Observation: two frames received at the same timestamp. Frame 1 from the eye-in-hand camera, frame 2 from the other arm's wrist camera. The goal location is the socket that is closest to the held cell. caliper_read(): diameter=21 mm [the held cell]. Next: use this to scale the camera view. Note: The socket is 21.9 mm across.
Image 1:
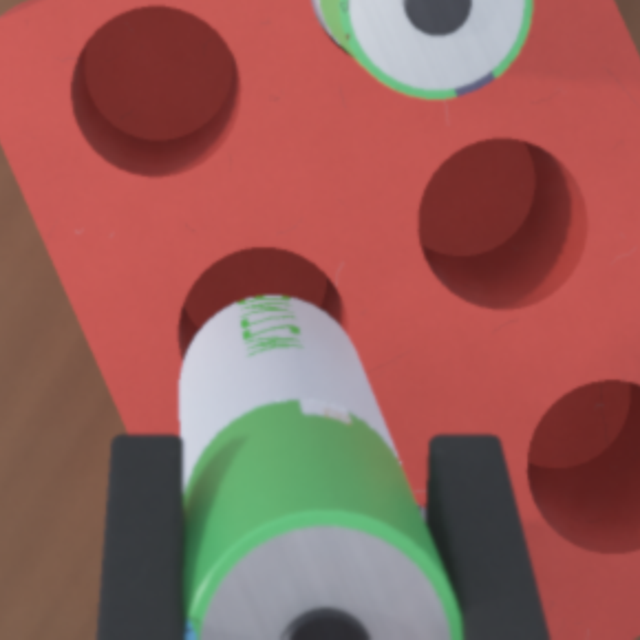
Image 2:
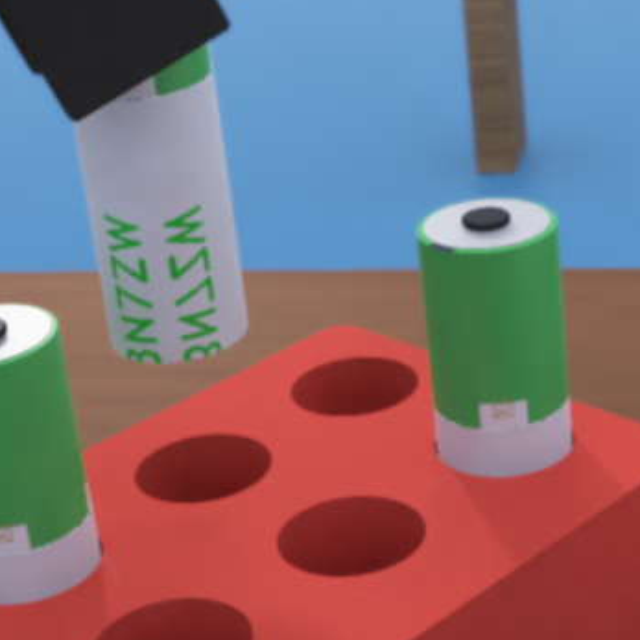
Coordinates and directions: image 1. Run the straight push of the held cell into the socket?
Yes. It's lined up and straight, so push it straight in.
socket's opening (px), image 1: (263, 333)
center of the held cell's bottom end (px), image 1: (271, 387)
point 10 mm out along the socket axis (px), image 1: (267, 354)
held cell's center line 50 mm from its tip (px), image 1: (305, 553)
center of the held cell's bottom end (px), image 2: (180, 334)
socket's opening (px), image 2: (203, 467)
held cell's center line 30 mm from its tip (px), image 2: (151, 149)
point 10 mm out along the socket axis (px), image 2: (194, 411)
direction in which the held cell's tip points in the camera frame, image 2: [0.11, 0.92, 0.39]
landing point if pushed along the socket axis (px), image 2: (200, 467)
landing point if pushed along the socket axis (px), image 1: (261, 336)
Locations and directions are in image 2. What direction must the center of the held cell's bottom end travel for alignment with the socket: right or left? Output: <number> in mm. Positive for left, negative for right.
-0.4
